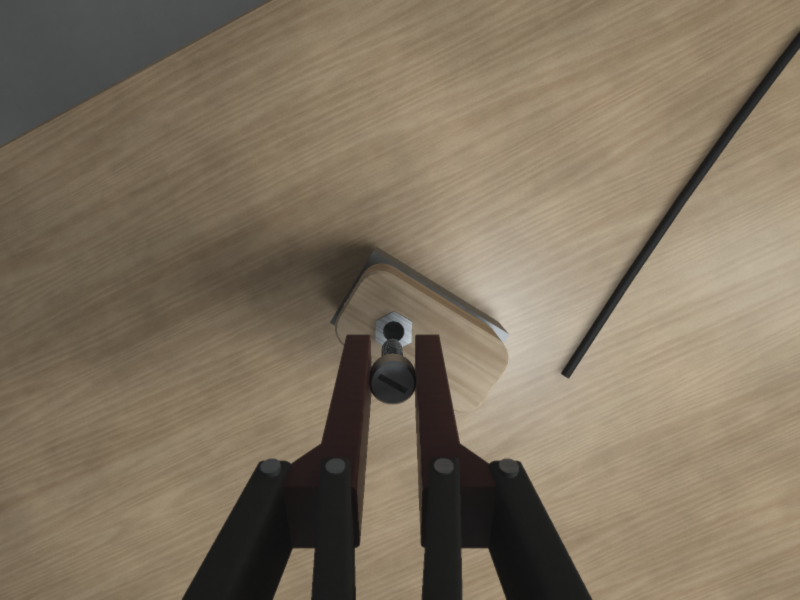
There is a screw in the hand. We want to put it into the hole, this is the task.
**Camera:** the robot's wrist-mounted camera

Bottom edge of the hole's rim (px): [393, 342]
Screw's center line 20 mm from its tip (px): [392, 366]
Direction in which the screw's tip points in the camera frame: [-0.02, -0.23, 0.97]
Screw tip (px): [392, 348]
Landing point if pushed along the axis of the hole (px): [393, 331]
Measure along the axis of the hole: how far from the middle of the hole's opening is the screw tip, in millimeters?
Unclear from nearly end-on: about 12 to 36 mm. A side view would settle it.
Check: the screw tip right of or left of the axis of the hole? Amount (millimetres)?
0.3 mm left
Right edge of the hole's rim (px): [404, 331]
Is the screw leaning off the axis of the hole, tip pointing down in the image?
No
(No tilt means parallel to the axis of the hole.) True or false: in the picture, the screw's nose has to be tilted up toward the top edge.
False
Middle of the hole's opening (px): [393, 331]
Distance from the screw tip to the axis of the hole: 0.4 mm
